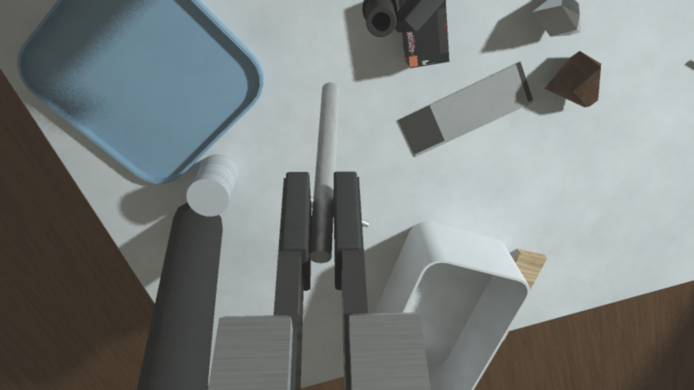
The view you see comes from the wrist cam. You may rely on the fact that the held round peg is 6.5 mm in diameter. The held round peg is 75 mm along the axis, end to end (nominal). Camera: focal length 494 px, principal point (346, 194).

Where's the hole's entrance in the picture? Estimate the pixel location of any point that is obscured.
(381, 22)
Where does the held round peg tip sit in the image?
(330, 89)
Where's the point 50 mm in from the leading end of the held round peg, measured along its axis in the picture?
(324, 189)
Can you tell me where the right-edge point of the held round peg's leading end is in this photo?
(339, 89)
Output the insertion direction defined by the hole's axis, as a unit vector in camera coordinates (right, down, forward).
[0.03, -0.52, 0.86]
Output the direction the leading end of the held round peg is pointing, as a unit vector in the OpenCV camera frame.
[0.02, -0.77, 0.64]
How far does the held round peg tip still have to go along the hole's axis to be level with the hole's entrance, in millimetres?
Unclear from nearly end-on: probably 0 to 9 mm. A look from the side would help.
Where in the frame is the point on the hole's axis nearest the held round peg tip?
(381, 25)
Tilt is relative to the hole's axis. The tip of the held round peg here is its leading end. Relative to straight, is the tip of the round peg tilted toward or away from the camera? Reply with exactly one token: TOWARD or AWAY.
TOWARD
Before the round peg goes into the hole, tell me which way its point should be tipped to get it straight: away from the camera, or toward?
Away
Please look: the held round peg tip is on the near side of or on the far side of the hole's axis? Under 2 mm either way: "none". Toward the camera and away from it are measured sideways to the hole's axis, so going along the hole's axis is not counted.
far side
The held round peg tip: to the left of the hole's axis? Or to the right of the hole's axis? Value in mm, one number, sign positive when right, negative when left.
-17.1
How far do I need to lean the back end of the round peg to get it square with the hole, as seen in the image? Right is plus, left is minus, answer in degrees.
-2°
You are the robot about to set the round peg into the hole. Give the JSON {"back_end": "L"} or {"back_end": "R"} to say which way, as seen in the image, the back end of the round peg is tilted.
{"back_end": "R"}
